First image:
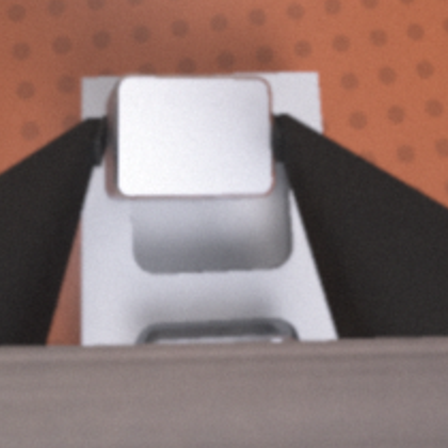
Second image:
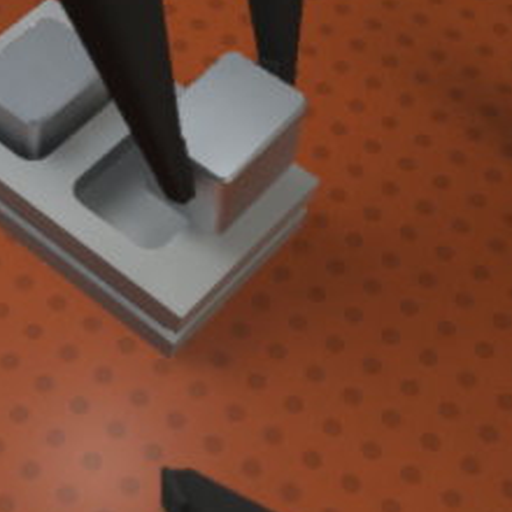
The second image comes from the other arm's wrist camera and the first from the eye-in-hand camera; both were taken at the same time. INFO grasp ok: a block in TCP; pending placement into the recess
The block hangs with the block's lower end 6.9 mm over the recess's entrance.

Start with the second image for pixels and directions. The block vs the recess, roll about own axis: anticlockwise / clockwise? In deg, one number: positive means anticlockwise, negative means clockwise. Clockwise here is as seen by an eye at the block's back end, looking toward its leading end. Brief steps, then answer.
Across its leading end, its midline runs from [184, 149] to [254, 198]
Matched to the recess, that would run from [183, 149] to [255, 197]
So it's rolled about 1° clockwise
Answer: -1
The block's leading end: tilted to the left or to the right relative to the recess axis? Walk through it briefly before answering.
Leading end at [219, 173]
20 mm back along its center line: [226, 122]
If it were straight, that would be at [234, 118]
The difference has a component of 7.3 px to the left
At about 4.49 px/mm, that's 7.3 / 4.49 = 1.6 mm
Its back end leans asin(1.6 / 20) = 5° that way, so its leading end points to the right
Answer: Right
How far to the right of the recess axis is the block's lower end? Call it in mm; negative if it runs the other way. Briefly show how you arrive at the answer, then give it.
Leading end at [219, 173], recess at [154, 180]
Gap along the axis ≈ 6.9 mm
Pushed straight in, it lands at [214, 190]
Its miss has a component of 60.6 px to the right
Scale that way ≈ 4.1 px/mm
Offset = 60.6 / 4.1 = 14.8 mm
Answer: 14.8
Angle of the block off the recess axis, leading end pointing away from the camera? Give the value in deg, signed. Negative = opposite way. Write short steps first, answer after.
Leading end at [219, 173]
20 mm back along its center line: [226, 122]
If it were straight, that would be at [234, 118]
The difference has a component of 5.5 px nearer to the camera
At about 3.4 px/mm, that's 5.5 / 3.4 = 1.6 mm
Its back end leans asin(1.6 / 20) = 5° that way, so its leading end points further from the camera
Answer: 5
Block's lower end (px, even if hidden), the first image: [175, 146]
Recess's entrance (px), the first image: [211, 205]
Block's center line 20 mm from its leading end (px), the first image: [192, 137]
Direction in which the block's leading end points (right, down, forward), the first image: [-0.18, 0.23, 0.96]
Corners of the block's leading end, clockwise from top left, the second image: [145, 186], [222, 112], [292, 159], [215, 237]
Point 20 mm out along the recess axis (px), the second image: [165, 128]
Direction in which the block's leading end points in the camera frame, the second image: [0.08, 0.45, 0.89]
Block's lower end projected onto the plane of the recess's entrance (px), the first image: [174, 149]
